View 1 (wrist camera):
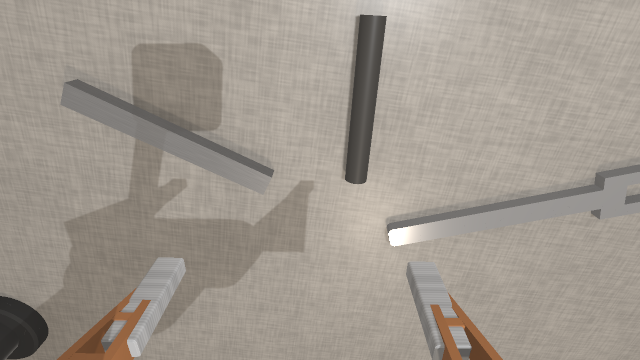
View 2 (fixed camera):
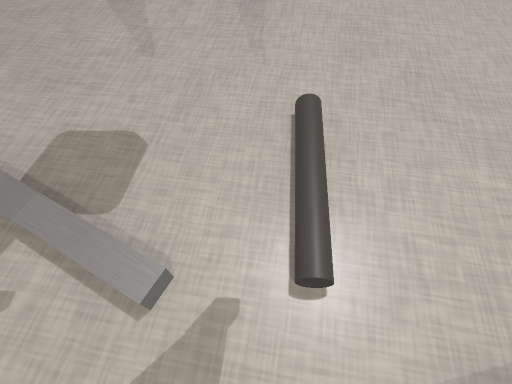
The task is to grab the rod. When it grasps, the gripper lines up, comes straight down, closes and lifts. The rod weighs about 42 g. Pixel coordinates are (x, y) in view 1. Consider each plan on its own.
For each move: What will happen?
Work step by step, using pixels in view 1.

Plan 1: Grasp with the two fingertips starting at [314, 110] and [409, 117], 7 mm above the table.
Way in: clear.
The fingers overlap it by 14 mm from their tips.
Width at the pads: 20 mm
Once gripped, the pads press on it head-on.
Weight: about 42 g
Center of mass: [363, 105], 8 mm horizontally from the middle of where it's gripped
The pads can hold that.
Answer: It's held firmly, and lifts cleanly.

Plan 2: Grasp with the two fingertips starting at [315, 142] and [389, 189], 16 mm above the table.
Way in: clear.
The fingers overlap it by 5 mm from their tips.
They meet a corner or a slope.
That's too steep for friction to hold.
Answer: It slips out of the fingers as they lift.

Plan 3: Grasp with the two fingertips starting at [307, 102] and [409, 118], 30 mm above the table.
Way in: clear.
Between the pads: nothing. They close 10 mm short of it.
Answer: The fingers miss it, and close on air.

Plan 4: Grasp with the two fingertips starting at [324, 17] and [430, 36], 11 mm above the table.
Way in: clear.
The fingers overlap it by 10 mm from their tips.
Width at the pads: 20 mm
Once gripped, the pads press on it about 5° from head-on.
Weight: about 42 g
Center of mass: [363, 105], 63 mm horizontally from the middle of where it's gripped
The pads can hold that.
Answer: It's held firmly, and lifts cleanly.

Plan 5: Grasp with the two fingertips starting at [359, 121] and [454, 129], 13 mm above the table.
Way in: a finger hits the rod at [359, 121].
Answer: A finger hits the rod on the way in.

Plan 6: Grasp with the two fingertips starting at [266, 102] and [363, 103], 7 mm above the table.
Way in: a finger hits the rod at [365, 104].
Answer: A finger hits the rod on the way in.
